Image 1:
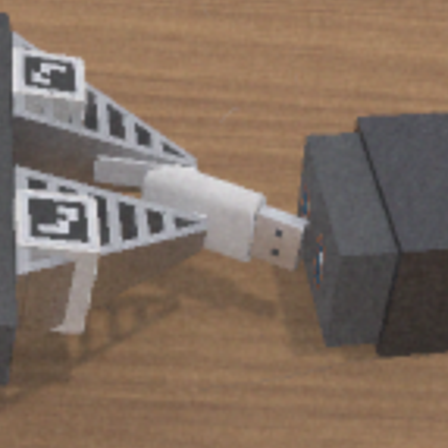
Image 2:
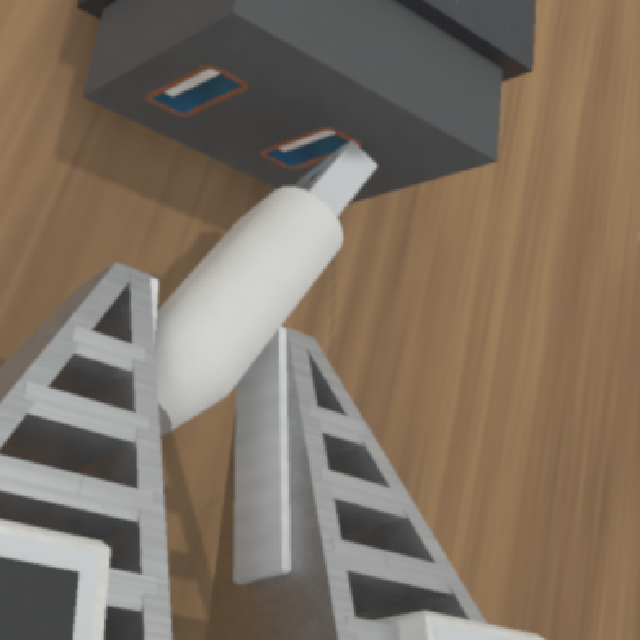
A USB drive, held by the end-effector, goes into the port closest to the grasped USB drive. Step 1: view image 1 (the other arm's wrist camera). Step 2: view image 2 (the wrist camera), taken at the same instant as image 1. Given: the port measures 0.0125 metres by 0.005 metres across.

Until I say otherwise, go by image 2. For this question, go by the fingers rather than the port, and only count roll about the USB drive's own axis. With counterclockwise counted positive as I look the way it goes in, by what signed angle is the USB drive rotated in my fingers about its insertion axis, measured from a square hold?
13.1°
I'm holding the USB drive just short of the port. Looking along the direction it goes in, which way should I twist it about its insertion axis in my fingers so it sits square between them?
Clockwise
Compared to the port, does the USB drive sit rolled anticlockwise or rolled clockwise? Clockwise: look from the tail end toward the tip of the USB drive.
Anticlockwise
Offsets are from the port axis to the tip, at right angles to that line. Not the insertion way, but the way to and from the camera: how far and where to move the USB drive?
5 mm farther from the camera
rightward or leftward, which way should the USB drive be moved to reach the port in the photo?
leftward
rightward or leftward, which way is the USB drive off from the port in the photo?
rightward
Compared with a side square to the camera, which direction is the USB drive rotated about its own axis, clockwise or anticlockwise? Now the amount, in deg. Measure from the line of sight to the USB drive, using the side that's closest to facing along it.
Clockwise, 9.1°
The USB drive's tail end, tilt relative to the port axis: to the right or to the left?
Left
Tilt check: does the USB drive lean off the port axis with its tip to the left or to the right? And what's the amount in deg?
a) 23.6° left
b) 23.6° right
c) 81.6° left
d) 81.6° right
b
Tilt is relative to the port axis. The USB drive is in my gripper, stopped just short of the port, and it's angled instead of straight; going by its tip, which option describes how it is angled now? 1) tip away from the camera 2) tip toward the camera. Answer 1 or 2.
1
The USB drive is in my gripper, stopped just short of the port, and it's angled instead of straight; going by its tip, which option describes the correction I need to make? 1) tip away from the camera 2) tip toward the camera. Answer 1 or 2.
2
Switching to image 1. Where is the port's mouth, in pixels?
(319, 262)
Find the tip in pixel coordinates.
(302, 246)
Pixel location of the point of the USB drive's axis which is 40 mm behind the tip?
(151, 192)
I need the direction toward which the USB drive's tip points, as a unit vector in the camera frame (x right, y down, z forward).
[0.92, 0.36, -0.17]
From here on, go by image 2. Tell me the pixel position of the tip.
(337, 172)
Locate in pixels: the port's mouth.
(309, 149)
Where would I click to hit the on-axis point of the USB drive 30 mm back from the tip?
(201, 338)
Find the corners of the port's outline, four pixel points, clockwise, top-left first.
(263, 153), (328, 129), (357, 144), (291, 167)
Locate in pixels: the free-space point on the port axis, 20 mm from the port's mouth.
(288, 298)
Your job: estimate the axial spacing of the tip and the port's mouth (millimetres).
5 mm
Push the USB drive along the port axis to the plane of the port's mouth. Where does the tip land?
(342, 137)
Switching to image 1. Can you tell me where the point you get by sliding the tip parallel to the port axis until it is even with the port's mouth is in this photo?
(321, 245)
